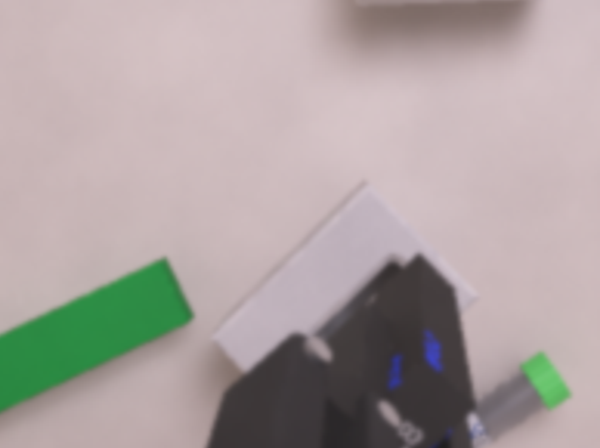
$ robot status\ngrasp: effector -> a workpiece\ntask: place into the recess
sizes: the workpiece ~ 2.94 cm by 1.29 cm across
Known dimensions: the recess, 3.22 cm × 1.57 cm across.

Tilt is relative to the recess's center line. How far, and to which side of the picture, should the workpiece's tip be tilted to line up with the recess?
4° to the left
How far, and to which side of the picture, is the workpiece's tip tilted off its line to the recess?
4° to the right
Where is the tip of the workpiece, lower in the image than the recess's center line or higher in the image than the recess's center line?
higher
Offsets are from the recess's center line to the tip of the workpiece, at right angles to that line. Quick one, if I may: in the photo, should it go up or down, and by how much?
Down, 6.0 mm
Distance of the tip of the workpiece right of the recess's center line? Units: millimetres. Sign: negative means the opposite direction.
+5.4
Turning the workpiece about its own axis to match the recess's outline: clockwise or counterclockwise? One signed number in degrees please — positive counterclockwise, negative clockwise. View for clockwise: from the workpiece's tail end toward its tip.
0
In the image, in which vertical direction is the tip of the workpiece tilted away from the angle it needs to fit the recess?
Up
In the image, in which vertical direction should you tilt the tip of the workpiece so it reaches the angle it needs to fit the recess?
Down
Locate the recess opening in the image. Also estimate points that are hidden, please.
(370, 322)
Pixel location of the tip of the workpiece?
(394, 310)
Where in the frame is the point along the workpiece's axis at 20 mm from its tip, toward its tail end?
(394, 339)
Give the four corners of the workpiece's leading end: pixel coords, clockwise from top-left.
(333, 331), (419, 251), (456, 287), (370, 367)
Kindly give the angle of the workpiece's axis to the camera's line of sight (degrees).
19°
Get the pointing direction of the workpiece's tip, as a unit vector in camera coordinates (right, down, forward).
[0.02, -0.15, 0.99]
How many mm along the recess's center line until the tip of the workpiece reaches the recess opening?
Hard to tell when looking along the axis: probably 11 to 37 mm. A look from the side would settle it.
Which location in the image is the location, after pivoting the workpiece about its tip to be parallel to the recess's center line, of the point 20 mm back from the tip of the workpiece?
(400, 325)
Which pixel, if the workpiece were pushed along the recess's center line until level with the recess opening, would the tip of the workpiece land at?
(390, 299)
